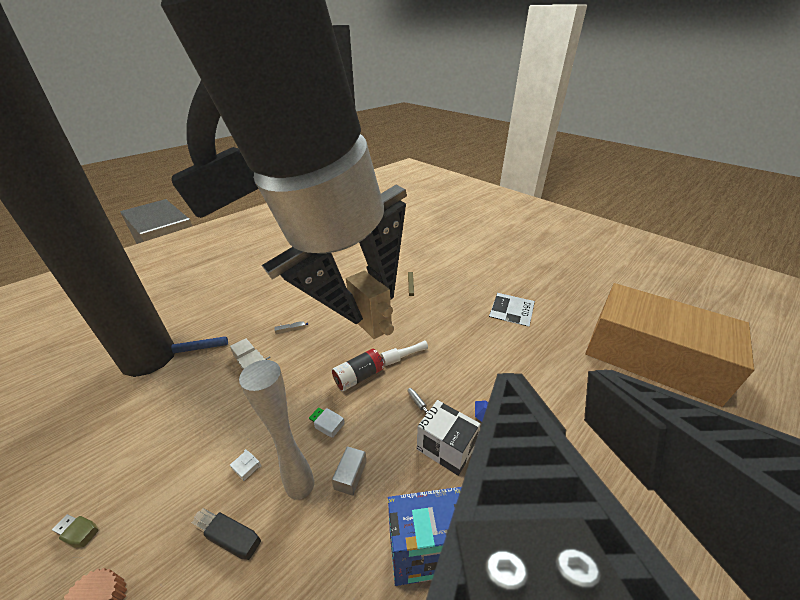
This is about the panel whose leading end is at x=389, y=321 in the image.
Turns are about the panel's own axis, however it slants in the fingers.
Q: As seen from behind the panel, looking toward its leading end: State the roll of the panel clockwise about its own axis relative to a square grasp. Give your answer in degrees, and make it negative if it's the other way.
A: -14
